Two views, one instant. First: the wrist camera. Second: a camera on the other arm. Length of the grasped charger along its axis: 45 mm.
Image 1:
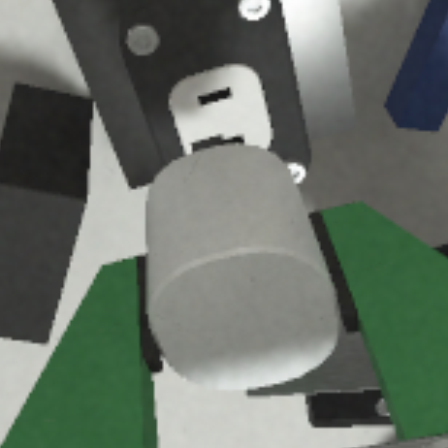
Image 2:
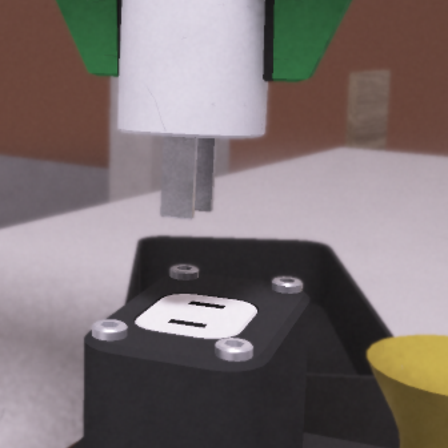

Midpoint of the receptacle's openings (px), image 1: (221, 120)
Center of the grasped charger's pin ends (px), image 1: (215, 166)
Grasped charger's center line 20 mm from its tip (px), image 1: (226, 225)
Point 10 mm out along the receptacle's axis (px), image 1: (227, 144)
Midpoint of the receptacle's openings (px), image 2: (197, 313)
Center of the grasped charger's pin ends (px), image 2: (187, 214)
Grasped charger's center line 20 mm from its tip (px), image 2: (192, 112)
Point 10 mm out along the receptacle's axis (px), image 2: (199, 264)
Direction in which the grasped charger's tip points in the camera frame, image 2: [-0.04, 0.99, 0.11]
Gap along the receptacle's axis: 19 mm
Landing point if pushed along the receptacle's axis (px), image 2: (184, 308)
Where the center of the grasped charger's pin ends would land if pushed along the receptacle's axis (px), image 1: (205, 117)

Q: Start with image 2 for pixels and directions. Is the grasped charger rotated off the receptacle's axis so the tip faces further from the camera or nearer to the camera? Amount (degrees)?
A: 4 degrees nearer

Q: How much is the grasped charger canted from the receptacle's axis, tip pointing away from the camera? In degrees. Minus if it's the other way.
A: -4

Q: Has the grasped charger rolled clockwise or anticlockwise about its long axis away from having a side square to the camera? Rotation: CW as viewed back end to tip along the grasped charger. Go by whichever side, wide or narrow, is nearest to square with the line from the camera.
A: Clockwise

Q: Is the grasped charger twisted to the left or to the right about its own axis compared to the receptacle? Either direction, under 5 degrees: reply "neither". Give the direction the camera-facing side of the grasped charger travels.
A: neither

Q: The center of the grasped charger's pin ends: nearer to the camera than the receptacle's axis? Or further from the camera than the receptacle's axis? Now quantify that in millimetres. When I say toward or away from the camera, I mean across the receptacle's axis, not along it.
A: 3 mm further

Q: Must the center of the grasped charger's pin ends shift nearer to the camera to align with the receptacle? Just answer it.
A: Yes

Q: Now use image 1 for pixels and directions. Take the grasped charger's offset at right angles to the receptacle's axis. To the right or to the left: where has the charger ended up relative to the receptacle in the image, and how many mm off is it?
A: To the left, 3 mm

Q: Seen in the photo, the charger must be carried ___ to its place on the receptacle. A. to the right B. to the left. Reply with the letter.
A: A
